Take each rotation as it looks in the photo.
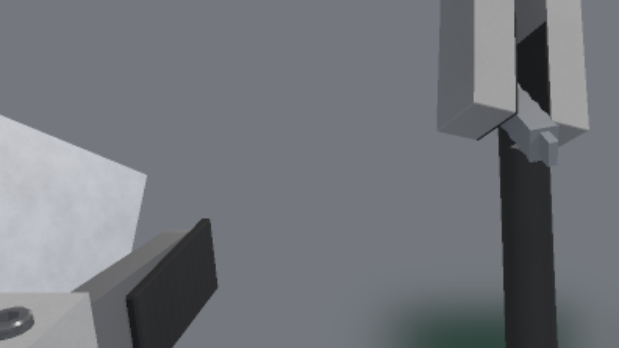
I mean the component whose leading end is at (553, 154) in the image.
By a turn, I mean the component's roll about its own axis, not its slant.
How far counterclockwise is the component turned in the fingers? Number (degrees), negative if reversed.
23
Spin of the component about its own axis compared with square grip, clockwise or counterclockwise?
Counterclockwise
